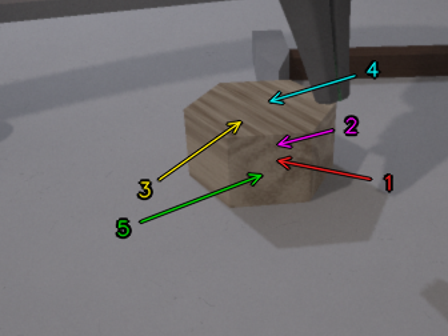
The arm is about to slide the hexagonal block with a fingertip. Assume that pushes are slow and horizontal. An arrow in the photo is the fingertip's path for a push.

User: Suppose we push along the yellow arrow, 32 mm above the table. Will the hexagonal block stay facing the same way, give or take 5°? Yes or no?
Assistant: No
